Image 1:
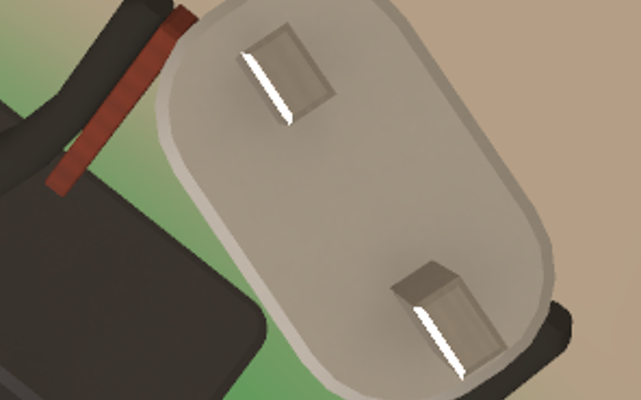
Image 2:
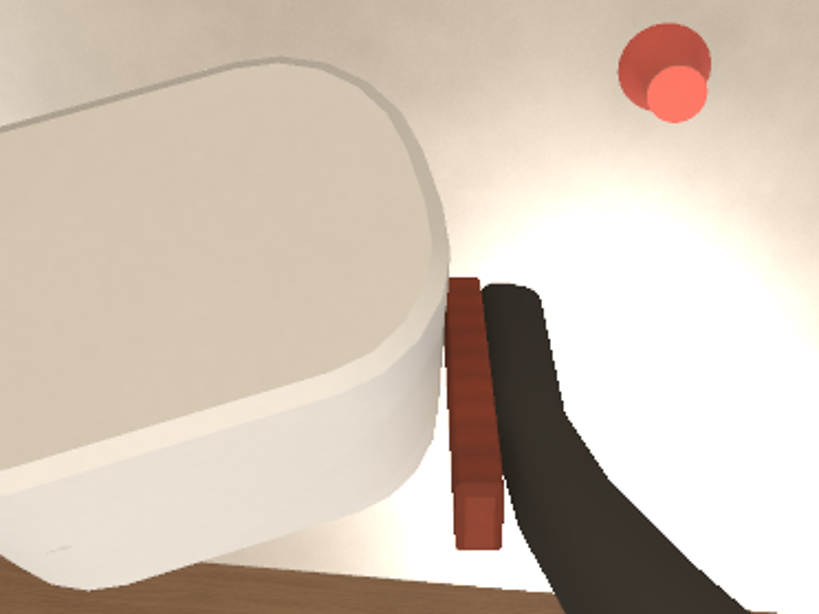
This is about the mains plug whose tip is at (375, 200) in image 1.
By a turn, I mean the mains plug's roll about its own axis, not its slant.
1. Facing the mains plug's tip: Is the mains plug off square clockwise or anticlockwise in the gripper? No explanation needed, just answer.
Clockwise
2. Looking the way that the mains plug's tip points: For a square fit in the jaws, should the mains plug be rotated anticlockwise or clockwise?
Clockwise
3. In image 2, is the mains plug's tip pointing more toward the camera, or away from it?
Away
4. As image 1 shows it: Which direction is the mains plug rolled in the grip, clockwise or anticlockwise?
Clockwise
